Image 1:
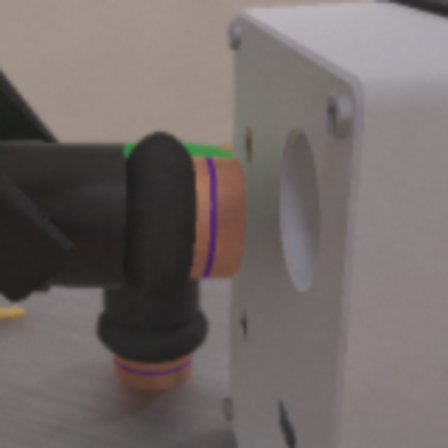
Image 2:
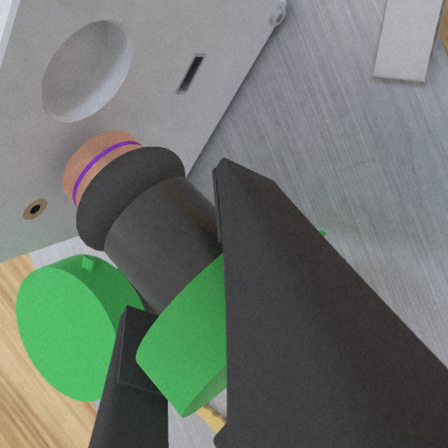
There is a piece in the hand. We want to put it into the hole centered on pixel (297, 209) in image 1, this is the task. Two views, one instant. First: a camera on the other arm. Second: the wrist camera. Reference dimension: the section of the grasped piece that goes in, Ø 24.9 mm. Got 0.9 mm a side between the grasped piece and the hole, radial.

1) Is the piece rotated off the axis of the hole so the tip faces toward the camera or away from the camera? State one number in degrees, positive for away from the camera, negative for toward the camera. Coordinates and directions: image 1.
0.7
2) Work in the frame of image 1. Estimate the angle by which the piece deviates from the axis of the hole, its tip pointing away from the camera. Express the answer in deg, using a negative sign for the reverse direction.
0.7
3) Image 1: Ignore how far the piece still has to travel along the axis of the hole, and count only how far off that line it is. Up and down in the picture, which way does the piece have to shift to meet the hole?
Up
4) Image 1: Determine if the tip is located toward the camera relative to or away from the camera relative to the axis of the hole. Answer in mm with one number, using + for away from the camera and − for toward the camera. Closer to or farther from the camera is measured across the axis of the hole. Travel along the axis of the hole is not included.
27
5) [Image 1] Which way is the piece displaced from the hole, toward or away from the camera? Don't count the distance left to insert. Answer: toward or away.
away
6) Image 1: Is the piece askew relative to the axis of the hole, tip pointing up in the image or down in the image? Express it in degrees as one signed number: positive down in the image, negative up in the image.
4.0
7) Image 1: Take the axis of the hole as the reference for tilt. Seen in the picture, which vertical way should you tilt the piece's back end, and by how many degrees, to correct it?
Down, 4.0°
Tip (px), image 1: (235, 218)
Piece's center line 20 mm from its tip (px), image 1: (137, 216)
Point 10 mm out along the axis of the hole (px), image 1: (239, 212)
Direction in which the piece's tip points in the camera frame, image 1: [1.00, 0.02, -0.04]
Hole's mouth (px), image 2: (89, 74)
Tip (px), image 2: (98, 163)
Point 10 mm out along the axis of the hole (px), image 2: (116, 98)
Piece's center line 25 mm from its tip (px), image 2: (153, 223)
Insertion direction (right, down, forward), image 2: [-0.70, -0.67, 0.25]
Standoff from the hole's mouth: 6 mm
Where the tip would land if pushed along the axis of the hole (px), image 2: (83, 149)
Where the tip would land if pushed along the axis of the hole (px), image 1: (266, 216)
